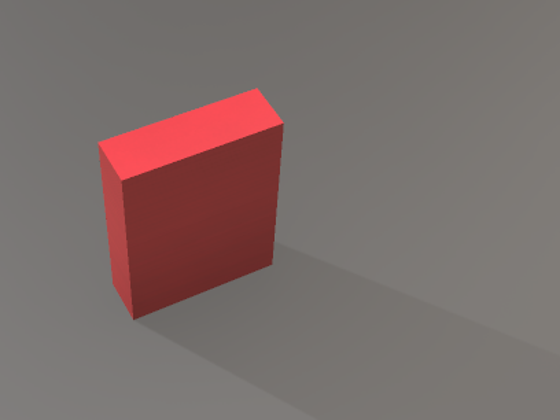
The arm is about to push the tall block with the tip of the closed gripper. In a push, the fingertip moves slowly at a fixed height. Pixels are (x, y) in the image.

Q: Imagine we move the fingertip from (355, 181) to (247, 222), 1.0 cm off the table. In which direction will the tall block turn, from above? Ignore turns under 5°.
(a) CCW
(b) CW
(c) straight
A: c
